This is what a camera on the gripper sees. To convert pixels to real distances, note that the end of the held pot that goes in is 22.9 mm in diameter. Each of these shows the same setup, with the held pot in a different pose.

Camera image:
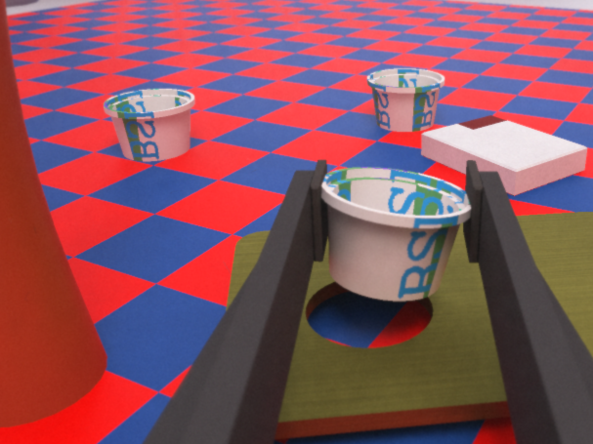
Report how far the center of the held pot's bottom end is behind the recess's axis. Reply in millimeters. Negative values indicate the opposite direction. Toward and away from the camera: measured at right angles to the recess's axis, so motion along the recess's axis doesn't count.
4.2
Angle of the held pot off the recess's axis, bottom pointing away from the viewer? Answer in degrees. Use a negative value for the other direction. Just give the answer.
-6
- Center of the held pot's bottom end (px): (384,274)
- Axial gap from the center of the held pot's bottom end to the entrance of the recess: 5.4 mm

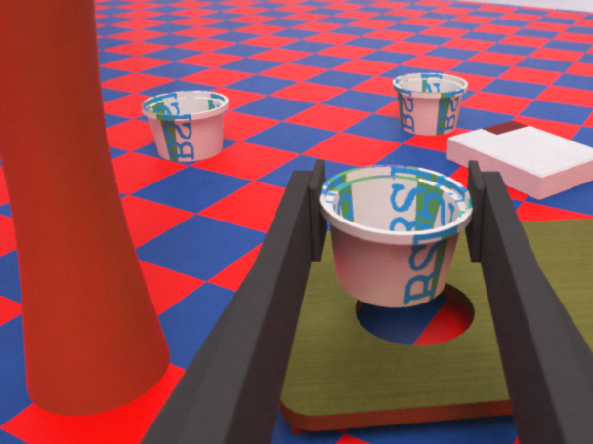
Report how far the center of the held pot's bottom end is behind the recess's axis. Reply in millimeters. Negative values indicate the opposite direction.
-1.4
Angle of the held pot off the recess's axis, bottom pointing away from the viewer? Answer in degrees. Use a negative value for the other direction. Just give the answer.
2
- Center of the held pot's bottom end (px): (391,274)
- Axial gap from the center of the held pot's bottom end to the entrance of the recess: 9.2 mm

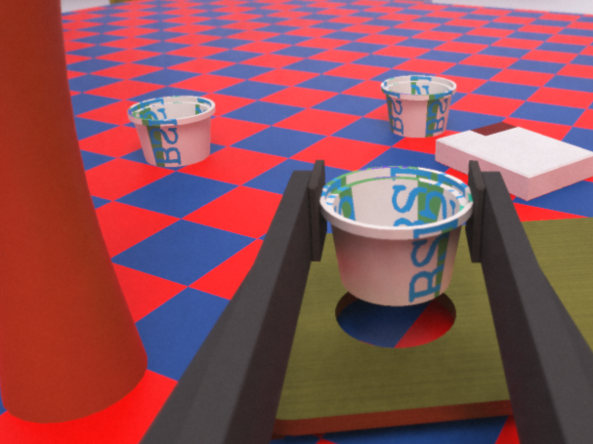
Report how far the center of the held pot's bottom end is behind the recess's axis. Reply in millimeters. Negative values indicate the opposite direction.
0.0
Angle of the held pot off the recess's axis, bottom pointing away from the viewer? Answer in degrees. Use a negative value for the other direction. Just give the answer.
0
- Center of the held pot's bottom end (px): (395,275)
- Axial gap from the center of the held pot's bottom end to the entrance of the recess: 8.8 mm

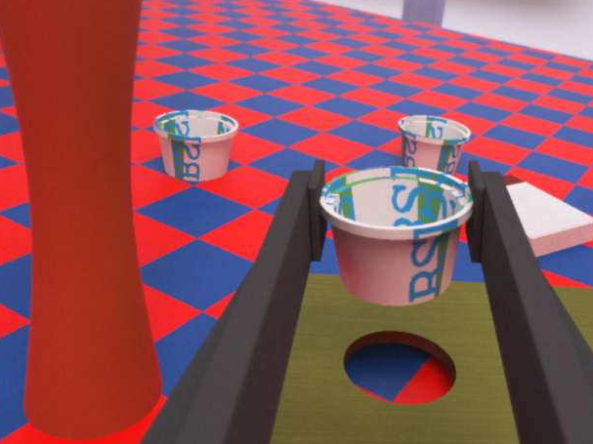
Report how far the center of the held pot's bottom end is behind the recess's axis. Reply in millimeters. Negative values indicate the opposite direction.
-3.1
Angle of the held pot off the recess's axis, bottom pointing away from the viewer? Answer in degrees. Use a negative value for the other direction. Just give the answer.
1
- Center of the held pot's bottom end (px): (395,275)
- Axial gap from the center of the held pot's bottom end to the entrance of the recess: 24.9 mm

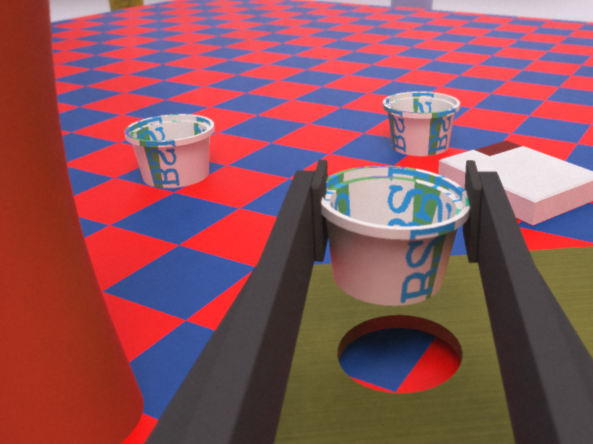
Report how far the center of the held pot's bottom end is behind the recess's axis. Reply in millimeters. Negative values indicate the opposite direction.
7.1
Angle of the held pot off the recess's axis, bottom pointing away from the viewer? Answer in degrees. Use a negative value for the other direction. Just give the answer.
0
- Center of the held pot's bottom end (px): (387,274)
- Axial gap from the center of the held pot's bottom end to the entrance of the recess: 13.8 mm

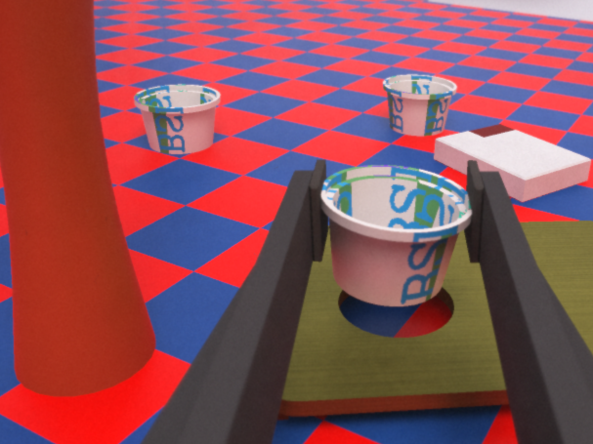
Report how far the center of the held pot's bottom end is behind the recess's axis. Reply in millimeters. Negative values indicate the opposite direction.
-5.7
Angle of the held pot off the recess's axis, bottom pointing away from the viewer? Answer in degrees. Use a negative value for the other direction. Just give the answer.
0
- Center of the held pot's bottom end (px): (387,274)
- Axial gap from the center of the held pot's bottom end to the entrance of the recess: 10.5 mm

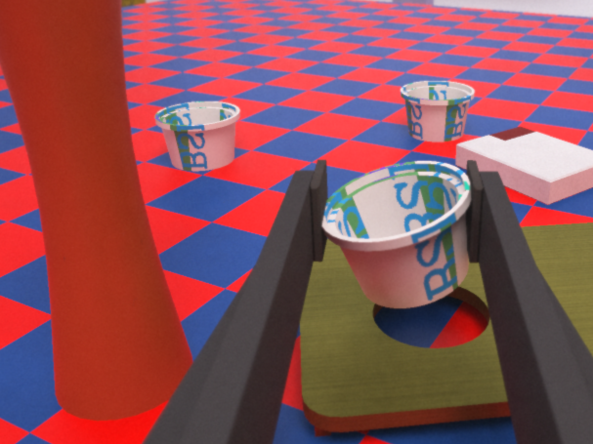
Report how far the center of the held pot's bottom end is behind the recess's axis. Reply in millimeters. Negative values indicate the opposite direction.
-3.5
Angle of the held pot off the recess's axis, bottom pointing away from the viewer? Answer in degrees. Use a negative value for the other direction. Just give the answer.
5
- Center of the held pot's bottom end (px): (414,272)
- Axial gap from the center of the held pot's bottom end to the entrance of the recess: 12.0 mm

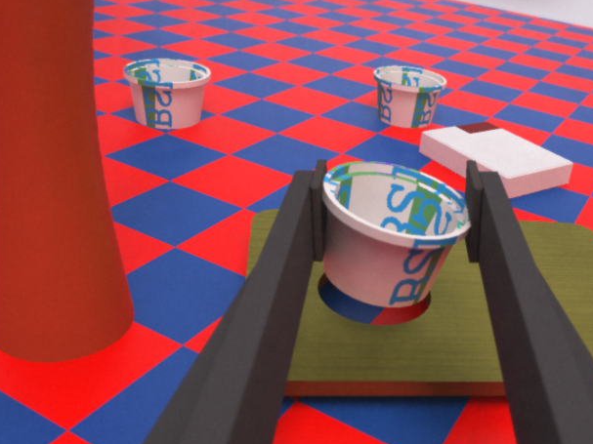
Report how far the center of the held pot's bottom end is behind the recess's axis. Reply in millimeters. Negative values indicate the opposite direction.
-8.3
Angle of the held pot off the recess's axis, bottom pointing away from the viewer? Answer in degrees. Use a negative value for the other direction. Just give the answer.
1
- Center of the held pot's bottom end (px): (376,272)
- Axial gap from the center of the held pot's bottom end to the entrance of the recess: 9.9 mm
